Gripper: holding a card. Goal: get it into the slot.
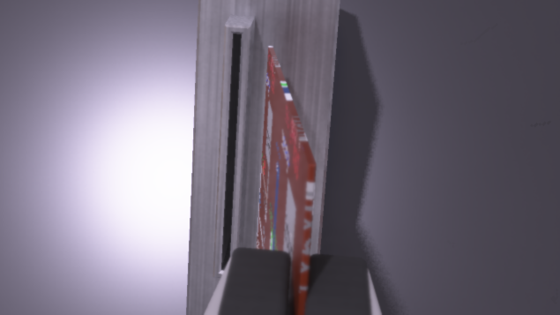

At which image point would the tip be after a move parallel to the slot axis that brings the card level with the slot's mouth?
(264, 164)

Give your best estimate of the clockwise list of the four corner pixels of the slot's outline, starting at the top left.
(232, 36), (241, 36), (229, 270), (220, 269)

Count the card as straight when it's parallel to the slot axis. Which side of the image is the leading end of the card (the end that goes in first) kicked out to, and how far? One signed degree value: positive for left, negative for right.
6°

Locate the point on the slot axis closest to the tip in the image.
(229, 162)

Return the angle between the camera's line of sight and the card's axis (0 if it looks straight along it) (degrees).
17

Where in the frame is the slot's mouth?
(230, 157)

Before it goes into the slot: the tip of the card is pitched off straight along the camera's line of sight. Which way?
Away from the lens

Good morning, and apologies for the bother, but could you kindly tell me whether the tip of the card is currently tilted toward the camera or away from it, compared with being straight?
Away

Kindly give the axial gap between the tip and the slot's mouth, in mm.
3

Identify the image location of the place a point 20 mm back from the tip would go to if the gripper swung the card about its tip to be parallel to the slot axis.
(255, 206)

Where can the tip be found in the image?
(263, 169)

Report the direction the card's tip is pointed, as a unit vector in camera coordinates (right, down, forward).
[-0.05, -0.17, 0.98]

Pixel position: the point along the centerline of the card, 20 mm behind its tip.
(267, 200)
